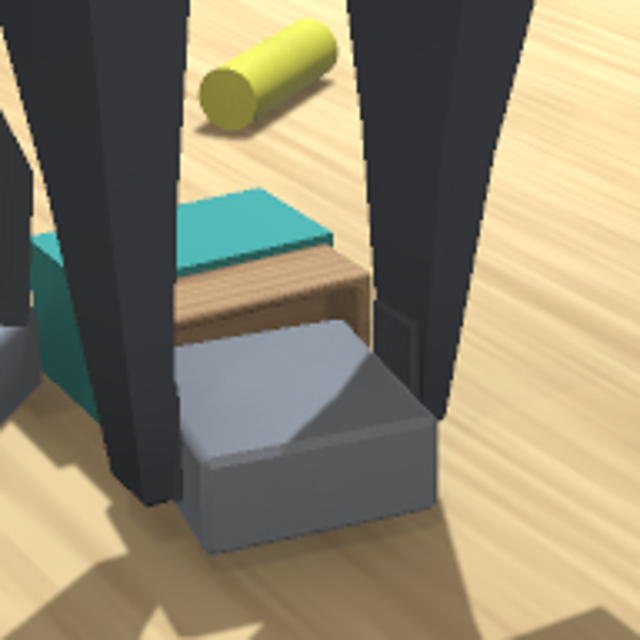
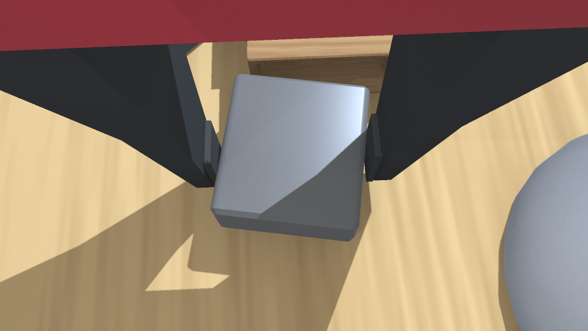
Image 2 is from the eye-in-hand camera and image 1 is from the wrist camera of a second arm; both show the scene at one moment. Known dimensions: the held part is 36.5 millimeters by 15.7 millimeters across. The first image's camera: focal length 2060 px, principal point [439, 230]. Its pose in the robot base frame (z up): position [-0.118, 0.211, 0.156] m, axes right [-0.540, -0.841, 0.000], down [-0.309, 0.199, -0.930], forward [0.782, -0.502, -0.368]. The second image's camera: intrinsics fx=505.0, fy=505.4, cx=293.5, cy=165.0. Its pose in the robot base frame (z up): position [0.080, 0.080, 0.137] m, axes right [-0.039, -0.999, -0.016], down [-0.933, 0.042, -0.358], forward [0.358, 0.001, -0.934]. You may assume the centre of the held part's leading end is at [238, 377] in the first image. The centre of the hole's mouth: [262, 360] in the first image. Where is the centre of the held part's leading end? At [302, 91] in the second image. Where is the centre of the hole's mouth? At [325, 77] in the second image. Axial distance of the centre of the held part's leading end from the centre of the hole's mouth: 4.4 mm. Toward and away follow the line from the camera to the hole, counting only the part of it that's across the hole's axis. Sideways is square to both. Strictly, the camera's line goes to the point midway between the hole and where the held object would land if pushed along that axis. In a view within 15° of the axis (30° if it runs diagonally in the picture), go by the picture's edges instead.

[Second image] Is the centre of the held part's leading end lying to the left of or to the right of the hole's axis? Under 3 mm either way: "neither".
left
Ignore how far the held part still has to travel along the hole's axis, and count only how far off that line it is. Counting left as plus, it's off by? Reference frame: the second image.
7 mm
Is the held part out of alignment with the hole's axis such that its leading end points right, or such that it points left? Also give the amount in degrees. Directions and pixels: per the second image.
9° right
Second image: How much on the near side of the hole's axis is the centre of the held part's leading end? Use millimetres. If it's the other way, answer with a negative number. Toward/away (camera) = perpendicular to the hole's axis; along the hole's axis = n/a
1
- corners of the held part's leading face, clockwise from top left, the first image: [132, 358], [337, 322], [338, 396], [137, 434]
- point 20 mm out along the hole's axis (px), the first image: [323, 406]
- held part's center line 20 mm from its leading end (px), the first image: [280, 431]
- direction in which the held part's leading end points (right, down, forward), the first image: [-0.40, -0.34, 0.85]
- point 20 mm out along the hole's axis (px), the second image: [329, 142]
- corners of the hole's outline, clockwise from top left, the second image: [256, 64], [396, 58], [386, 89], [261, 94]
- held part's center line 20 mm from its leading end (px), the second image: [293, 158]
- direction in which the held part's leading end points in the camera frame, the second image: [0.12, -0.93, 0.35]
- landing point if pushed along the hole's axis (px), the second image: [301, 78]
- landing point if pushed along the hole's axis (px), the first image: [225, 367]
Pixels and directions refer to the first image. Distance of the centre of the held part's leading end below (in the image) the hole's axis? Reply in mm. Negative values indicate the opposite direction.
5
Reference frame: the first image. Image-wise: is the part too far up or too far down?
Too far down
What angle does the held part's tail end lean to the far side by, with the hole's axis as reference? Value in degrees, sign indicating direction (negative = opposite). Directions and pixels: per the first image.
-6
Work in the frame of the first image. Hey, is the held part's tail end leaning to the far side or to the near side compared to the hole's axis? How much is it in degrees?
6° to the near side
